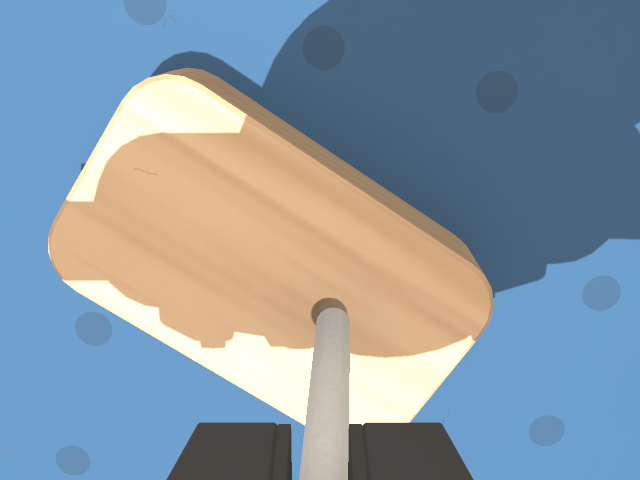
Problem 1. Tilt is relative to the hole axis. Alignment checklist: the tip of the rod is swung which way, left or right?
right
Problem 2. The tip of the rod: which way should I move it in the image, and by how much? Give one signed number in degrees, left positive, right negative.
1.9°
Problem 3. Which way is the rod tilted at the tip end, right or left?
Right
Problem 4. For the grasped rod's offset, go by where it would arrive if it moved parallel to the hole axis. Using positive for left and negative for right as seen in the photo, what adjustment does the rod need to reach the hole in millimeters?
+0.8 mm
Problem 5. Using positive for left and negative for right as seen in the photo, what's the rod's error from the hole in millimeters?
-0.8 mm
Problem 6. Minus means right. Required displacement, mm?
0.8 mm
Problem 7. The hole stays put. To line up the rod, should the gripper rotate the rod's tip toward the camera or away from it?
Rotate the tip 2.5° away from the camera.
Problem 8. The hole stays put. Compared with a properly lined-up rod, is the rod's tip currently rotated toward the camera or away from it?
The tip is rotated 2.5° toward the camera.
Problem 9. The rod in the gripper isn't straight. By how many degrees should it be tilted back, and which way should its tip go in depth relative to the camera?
2.5°, tip away from the camera
